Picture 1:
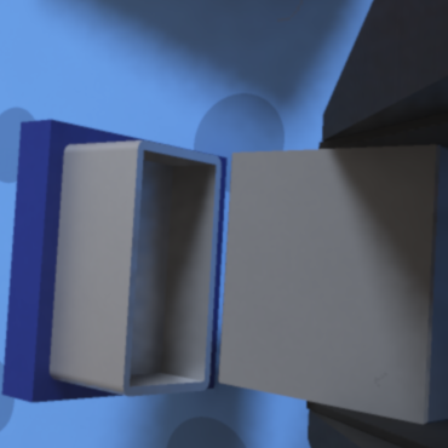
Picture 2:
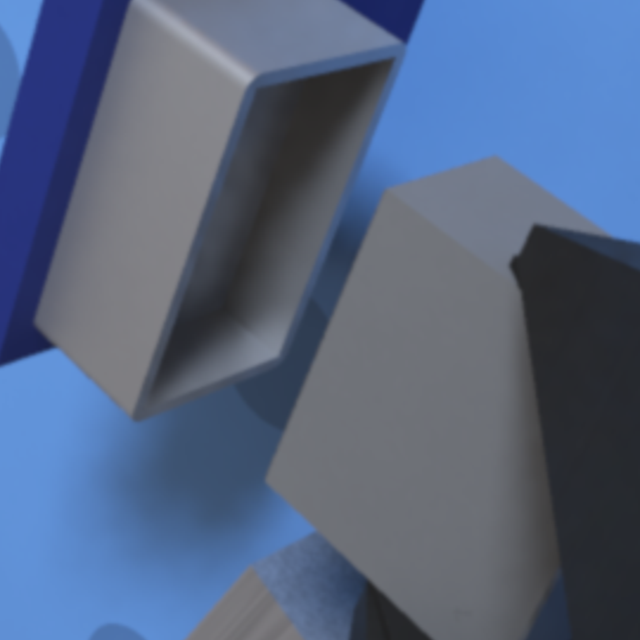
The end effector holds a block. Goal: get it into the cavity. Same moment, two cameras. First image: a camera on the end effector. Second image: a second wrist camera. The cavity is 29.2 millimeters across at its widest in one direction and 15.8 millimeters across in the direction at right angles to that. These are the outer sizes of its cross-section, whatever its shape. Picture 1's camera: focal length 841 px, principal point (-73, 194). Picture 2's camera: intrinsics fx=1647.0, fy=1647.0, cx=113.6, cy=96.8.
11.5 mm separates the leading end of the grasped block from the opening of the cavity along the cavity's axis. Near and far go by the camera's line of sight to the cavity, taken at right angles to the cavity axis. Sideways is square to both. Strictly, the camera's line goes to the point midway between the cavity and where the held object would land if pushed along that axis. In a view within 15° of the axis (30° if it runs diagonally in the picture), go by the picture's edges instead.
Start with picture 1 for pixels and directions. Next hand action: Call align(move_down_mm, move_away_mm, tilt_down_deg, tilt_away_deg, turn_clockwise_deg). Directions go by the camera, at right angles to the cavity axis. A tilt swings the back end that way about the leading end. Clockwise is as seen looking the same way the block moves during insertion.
align(0.9, 0.9, 0, 0, 0)
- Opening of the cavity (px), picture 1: (175, 269)
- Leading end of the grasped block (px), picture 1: (254, 268)
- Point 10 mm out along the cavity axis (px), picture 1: (246, 275)
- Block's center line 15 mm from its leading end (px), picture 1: (387, 279)
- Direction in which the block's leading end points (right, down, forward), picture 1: [-0.61, -0.01, 0.79]
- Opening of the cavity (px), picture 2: (268, 235)
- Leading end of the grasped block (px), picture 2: (376, 318)
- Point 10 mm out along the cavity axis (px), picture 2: (364, 312)
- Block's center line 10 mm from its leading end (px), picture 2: (483, 406)
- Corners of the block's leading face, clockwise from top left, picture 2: (383, 186), (493, 153), (370, 429), (262, 479)
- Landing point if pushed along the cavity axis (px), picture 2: (263, 228)
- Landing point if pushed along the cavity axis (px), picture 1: (171, 262)
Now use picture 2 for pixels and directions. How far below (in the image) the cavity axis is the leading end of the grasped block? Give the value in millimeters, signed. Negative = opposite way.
-0.2
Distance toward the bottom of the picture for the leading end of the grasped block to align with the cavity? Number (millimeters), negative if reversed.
+0.2
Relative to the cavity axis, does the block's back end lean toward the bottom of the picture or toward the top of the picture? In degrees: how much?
0 deg
